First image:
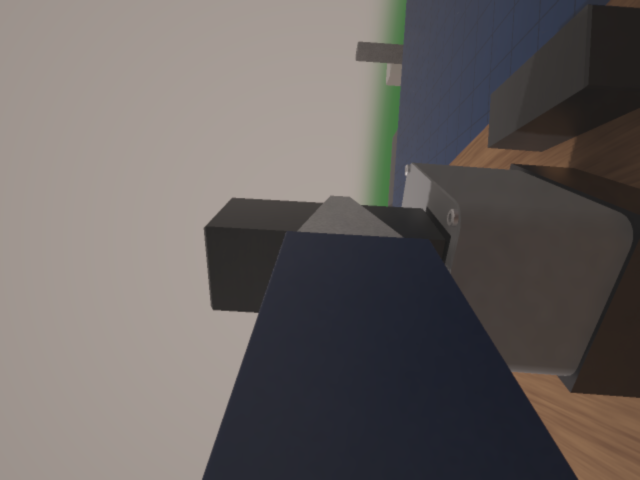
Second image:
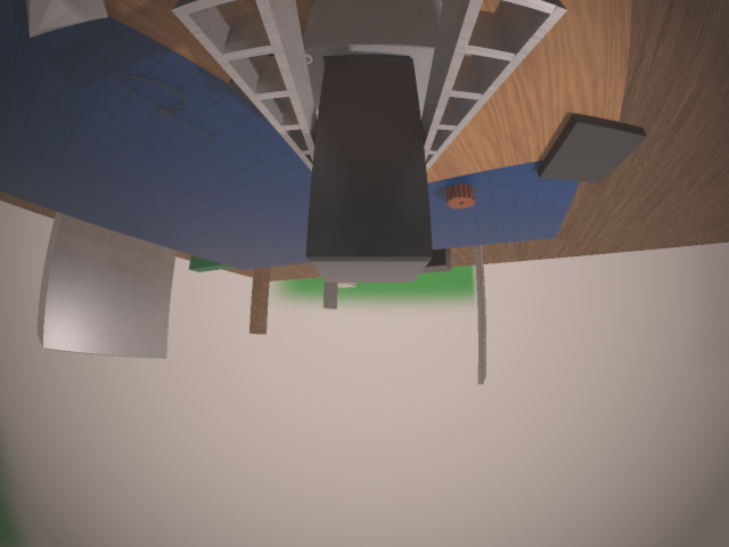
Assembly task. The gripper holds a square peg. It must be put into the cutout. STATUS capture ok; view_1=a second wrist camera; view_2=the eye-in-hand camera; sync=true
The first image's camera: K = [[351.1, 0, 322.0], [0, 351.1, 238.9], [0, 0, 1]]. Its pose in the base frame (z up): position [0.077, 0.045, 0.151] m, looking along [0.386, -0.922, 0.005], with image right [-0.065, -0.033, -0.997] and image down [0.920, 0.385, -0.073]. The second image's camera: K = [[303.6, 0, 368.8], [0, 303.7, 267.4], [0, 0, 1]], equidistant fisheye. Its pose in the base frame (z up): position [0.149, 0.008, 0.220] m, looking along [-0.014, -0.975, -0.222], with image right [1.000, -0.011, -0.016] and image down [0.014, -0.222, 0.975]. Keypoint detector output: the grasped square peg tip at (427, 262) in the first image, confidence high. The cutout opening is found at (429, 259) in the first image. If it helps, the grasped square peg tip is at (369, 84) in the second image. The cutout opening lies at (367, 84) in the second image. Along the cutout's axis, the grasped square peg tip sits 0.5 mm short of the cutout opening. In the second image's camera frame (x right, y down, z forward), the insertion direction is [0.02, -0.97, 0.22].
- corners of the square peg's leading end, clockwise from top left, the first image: (425, 211), (447, 241), (431, 319), (413, 277)
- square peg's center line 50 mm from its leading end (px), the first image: (318, 255)
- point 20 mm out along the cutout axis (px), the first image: (385, 256)
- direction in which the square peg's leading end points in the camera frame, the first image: [1.00, 0.06, -0.01]
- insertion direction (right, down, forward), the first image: [1.00, 0.07, -0.01]
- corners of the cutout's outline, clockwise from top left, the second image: (322, 56), (410, 55), (403, 110), (331, 110)
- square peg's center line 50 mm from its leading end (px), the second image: (369, 165)
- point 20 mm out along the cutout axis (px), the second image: (366, 112)
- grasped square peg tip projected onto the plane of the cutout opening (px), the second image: (369, 83)
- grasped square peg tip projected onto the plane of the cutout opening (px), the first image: (428, 262)

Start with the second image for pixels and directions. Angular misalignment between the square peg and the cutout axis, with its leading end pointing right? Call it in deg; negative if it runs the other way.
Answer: -1

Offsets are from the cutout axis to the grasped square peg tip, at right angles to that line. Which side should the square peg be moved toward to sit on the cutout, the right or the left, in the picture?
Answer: left

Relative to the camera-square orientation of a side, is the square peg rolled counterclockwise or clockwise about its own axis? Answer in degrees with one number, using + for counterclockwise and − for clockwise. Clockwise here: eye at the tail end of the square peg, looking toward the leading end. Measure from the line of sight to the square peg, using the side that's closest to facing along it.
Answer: 0

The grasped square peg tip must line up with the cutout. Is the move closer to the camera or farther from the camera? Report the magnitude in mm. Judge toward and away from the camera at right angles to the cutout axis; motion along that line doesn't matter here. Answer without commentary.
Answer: farther, 0.5 mm

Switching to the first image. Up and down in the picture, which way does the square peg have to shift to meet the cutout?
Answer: Up

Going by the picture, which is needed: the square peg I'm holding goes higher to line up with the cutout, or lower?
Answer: higher
